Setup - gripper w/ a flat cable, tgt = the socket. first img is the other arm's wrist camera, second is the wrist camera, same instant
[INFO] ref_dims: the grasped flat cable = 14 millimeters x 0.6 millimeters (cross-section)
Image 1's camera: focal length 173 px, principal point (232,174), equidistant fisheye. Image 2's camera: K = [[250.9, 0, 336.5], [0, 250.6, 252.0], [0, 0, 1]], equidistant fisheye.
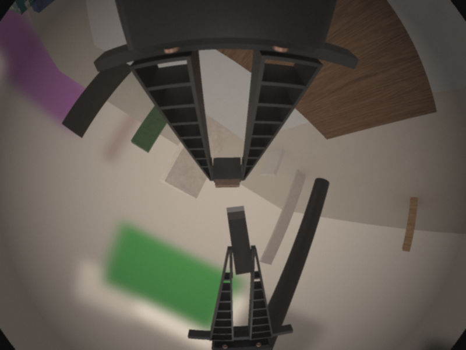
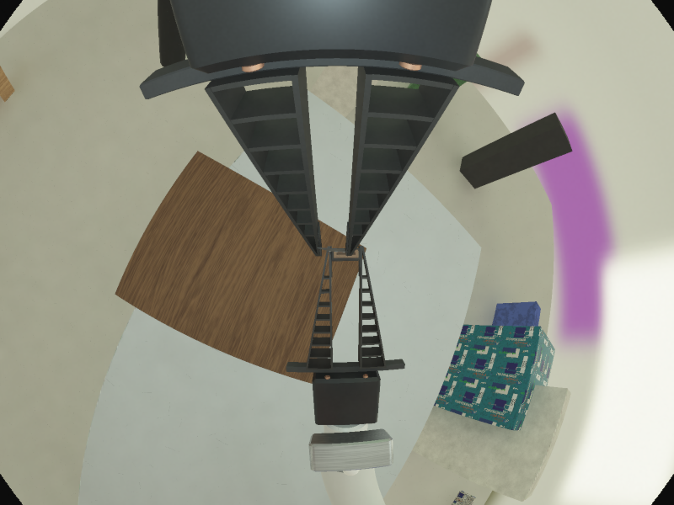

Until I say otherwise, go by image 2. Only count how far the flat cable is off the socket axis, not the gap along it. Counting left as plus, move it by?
-5.7 mm

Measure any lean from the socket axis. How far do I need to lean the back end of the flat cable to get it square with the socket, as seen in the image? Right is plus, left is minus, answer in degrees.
6.3°

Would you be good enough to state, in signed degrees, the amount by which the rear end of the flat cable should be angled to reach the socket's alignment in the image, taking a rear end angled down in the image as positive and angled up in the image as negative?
-3.4°

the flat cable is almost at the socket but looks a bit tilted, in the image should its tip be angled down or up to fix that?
its tip should be angled down.
